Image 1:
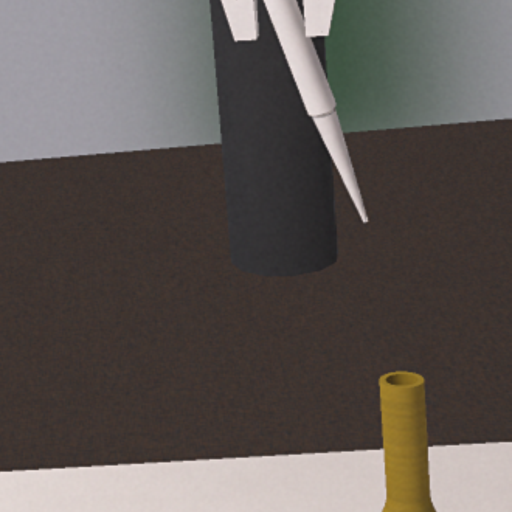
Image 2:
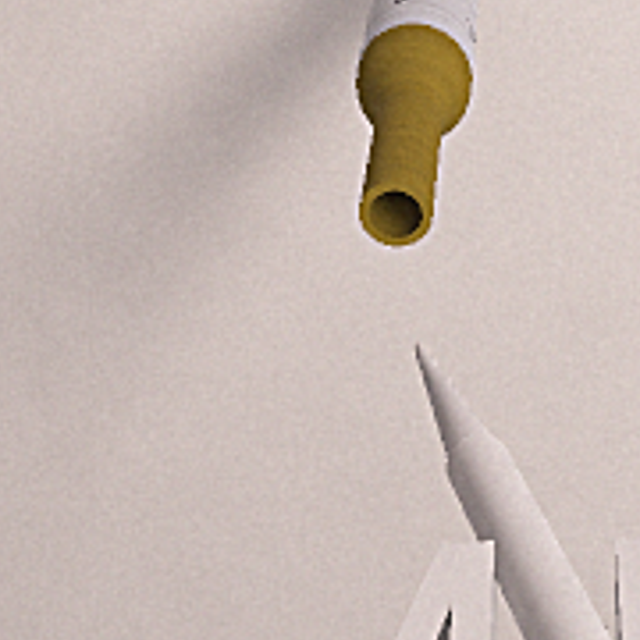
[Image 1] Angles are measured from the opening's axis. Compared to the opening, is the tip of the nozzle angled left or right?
Right.
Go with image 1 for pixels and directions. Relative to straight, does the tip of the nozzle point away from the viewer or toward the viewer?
away
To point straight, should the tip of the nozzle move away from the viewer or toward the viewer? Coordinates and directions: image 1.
toward
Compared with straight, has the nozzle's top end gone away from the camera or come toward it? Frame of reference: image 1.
Toward
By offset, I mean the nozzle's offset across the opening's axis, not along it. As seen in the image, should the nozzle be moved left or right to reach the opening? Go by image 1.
Right
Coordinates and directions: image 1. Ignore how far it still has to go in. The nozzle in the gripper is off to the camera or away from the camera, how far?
To the camera, 4.4 mm.
